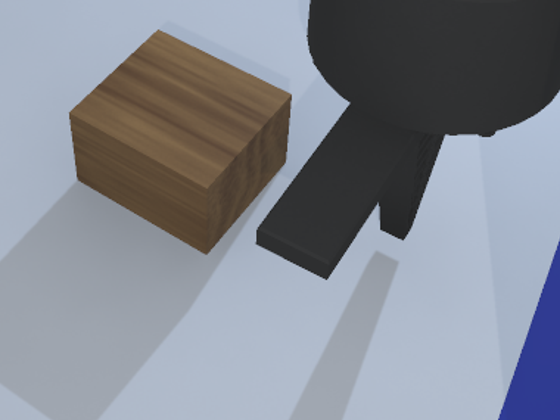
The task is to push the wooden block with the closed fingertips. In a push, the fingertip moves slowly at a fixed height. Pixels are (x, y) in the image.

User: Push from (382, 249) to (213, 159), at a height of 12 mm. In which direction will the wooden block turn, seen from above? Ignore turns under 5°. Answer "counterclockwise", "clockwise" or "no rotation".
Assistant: no rotation

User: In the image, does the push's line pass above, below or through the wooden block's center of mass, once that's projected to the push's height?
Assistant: Through it

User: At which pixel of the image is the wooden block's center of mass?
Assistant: (181, 138)

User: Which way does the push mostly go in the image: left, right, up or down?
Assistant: left
